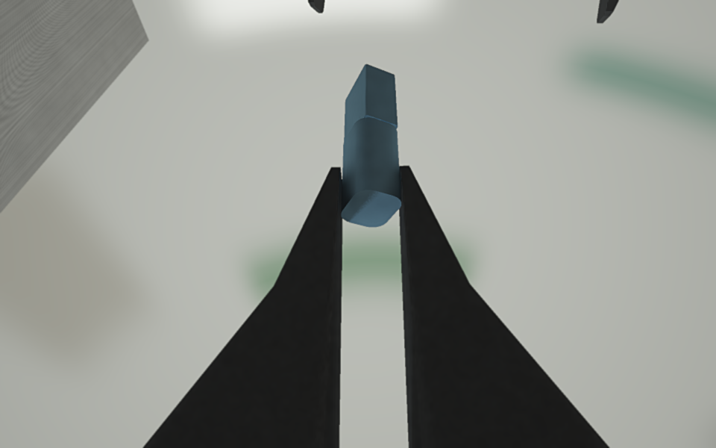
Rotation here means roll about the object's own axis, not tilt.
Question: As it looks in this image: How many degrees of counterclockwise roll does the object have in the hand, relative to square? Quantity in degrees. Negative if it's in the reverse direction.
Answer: -26
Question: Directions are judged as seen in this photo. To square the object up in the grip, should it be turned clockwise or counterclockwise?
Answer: Counterclockwise
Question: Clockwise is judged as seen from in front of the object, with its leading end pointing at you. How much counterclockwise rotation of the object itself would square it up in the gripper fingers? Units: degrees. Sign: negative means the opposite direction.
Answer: -26
